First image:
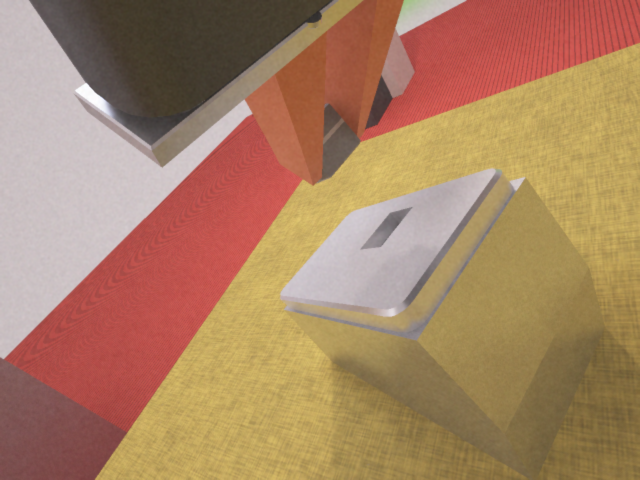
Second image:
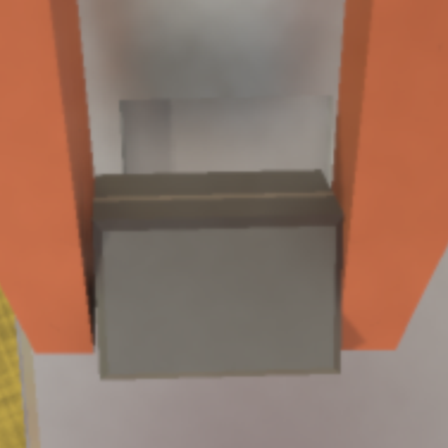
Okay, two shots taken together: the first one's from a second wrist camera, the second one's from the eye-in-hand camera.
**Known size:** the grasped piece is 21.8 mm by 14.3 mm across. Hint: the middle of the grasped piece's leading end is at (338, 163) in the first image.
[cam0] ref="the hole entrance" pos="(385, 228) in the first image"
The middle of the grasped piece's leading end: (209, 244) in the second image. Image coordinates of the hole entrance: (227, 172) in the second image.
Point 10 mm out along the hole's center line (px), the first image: (371, 212)
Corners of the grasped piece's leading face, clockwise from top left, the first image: (344, 151), (359, 143), (331, 177), (317, 183)
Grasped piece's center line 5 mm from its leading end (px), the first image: (330, 154)
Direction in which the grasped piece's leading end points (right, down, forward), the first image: [0.67, 0.67, 0.31]
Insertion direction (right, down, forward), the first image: [0.66, 0.70, 0.25]
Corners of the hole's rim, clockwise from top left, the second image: (119, 100), (332, 95), (330, 242), (126, 246)
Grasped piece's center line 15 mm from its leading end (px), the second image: (216, 284)
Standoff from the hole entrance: 35 mm
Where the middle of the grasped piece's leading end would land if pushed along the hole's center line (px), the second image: (208, 159)
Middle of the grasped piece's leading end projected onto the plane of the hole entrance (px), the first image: (390, 224)
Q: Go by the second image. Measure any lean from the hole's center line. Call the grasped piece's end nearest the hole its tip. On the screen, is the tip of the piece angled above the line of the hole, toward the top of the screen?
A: No
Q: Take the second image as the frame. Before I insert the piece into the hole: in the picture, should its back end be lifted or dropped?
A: Dropped
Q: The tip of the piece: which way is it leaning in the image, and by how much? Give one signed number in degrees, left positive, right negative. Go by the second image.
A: 3°
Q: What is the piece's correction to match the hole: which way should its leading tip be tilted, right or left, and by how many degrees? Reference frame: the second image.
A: Right, 3 degrees
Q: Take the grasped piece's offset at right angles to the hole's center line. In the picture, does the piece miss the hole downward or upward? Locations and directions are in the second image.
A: It misses upward in the picture.
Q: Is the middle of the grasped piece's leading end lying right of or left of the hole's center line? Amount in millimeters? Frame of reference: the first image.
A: 3 mm right
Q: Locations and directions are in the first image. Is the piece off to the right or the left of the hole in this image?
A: The right
